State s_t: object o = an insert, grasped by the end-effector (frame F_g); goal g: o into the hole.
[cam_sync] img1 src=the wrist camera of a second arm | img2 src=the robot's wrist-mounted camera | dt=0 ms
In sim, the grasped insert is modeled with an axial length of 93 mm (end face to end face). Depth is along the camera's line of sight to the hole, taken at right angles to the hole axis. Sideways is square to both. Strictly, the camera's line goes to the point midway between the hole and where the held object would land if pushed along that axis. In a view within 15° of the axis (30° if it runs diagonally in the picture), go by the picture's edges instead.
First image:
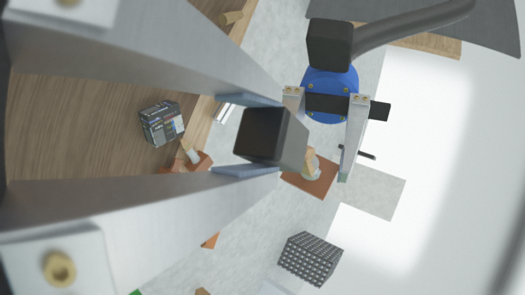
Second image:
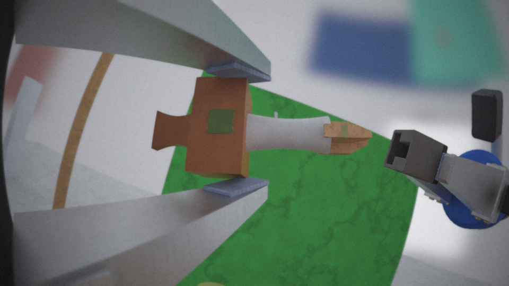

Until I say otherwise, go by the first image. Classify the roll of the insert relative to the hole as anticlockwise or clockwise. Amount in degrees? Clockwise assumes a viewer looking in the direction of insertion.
anticlockwise, 16 degrees
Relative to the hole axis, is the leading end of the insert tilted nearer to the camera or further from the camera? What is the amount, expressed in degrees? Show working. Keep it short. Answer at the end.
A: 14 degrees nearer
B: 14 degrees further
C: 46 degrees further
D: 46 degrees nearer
Leading end at (303, 153)
50 mm back along its center line: (309, 171)
If it were straight, that would be at (329, 172)
The difference has a component of 16.0 px further from the camera
At about 1.29 px/mm, that's 16.0 / 1.29 = 12.4 mm
Its back end leans asin(12.4 / 50) = 14° that way, so its leading end points nearer to the camera
So: A
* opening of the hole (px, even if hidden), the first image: (286, 149)
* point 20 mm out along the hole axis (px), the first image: (303, 160)
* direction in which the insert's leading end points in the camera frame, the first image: [-0.26, -0.29, -0.92]
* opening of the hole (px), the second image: (398, 149)
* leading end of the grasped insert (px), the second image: (369, 136)
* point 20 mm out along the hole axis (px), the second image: (364, 135)
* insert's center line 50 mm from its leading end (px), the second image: (252, 132)
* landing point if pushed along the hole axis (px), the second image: (402, 149)
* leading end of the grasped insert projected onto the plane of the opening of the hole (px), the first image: (287, 141)
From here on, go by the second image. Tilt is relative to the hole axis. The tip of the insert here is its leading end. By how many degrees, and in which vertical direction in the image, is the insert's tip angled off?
17° up
